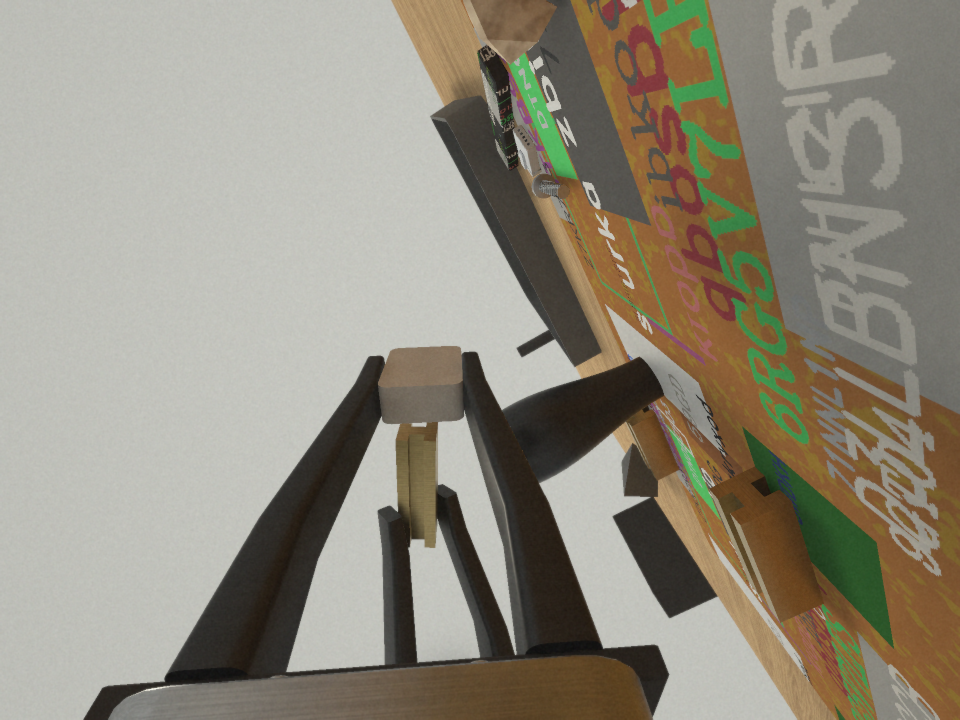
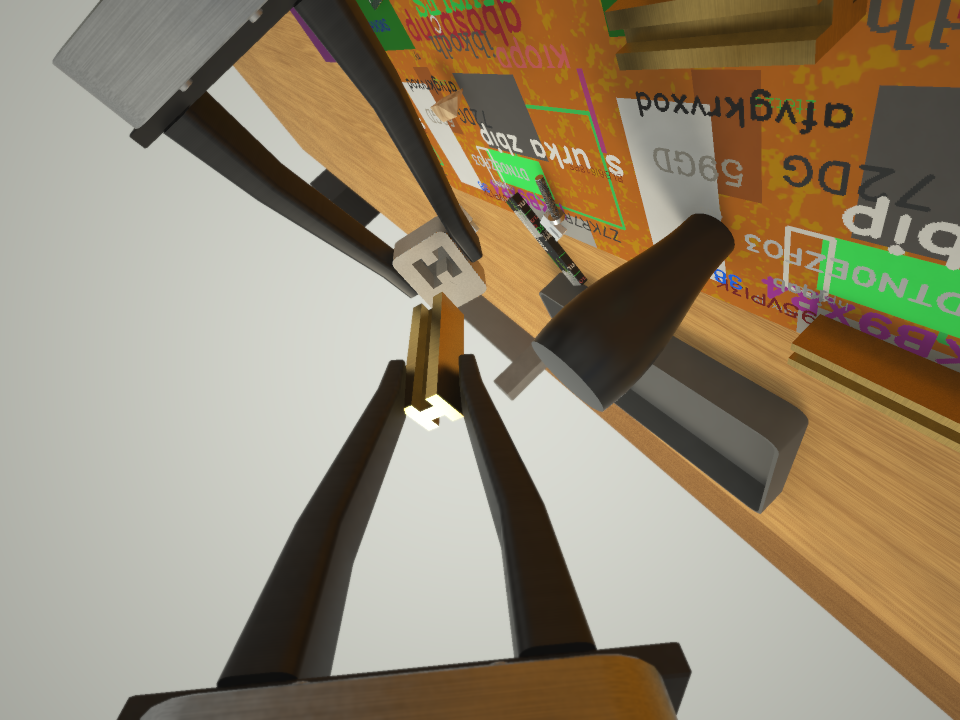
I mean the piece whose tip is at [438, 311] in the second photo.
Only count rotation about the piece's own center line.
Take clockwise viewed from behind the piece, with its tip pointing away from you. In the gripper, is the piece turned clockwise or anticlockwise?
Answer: Anticlockwise
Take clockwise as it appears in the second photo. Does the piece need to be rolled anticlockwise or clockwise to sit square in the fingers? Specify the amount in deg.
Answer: Clockwise, 31°
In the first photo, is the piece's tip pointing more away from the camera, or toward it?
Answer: Toward
